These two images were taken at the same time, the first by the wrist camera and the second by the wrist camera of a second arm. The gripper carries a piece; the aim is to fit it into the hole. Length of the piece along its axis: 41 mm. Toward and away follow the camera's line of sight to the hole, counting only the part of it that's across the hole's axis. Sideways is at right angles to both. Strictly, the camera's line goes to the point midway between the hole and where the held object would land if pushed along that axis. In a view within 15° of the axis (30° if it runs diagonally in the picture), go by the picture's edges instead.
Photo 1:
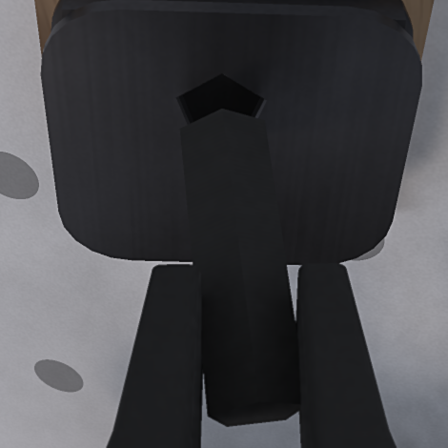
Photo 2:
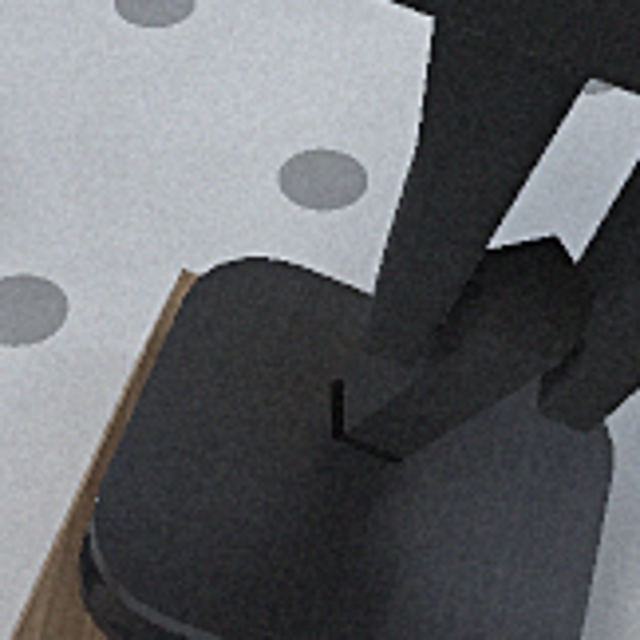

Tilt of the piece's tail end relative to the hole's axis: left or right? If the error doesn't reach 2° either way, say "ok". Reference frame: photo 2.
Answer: Right
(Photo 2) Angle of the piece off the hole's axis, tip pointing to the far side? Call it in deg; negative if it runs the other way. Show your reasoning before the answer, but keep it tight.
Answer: Tip at (387, 405)
30 mm back along its center line: (491, 329)
If it were straight, that would be at (480, 237)
The difference has a component of 63.2 px to the near side
At about 7.22 px/mm, that's 63.2 / 7.22 = 8.8 mm
Its tail end leans asin(8.8 / 30) = 17° that way, so its tip points to the far side
So: 17
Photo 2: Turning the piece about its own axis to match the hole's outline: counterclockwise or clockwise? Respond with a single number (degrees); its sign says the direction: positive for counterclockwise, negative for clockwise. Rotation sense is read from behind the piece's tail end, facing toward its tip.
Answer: -3
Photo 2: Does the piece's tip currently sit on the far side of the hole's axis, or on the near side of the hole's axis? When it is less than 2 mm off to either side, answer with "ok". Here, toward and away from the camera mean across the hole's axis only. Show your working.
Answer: Photo 2: tip at (387, 405), hole at (377, 416)
Photo 1: tip at (222, 131), hole at (221, 110)
Let g be the gap along the axis, d the offset away from photo 2's camera, and s the offset to the right in photo 2
s ≈ 0.4 mm
In photo 2 it looks 1.6 mm out along the axis: 0.63 g + 0.78 d = 1.6
In photo 1 it looks 3.1 mm out along the axis: 0.65 g - 0.75 d + 0.12 s = 3.1
Solving: g = 3.7 mm, d = -0.9 mm
So: ok
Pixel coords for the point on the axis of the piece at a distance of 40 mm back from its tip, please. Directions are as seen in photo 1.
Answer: (256, 409)
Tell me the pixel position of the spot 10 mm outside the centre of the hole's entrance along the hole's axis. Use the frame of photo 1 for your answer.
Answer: (219, 156)
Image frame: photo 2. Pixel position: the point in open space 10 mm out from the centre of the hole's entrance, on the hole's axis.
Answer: (404, 366)
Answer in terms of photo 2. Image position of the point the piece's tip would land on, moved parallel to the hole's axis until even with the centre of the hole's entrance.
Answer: (378, 422)
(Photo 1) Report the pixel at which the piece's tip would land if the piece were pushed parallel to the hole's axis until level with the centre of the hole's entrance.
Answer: (222, 114)
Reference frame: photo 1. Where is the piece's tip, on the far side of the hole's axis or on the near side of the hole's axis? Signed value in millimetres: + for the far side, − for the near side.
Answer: 0.9
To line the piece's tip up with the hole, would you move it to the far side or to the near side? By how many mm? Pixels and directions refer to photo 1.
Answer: Near side, 0.9 mm
